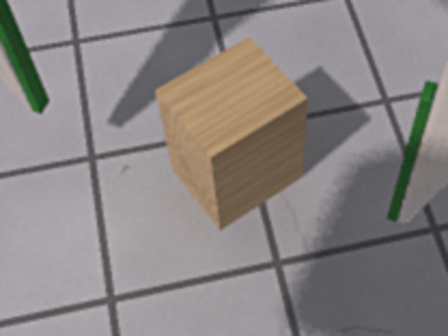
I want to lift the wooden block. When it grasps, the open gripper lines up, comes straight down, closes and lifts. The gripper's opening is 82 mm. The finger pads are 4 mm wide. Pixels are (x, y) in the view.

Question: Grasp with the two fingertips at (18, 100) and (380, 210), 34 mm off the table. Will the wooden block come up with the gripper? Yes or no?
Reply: No
